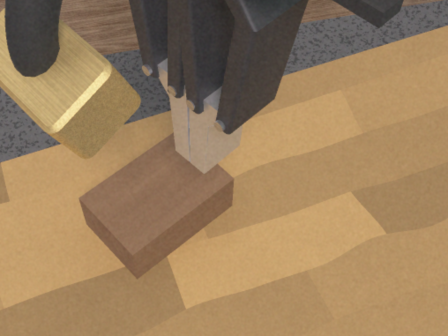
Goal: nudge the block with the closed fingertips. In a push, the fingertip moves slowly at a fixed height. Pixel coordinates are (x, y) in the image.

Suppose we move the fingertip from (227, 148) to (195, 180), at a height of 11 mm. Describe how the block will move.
It slides along with almost no turn.
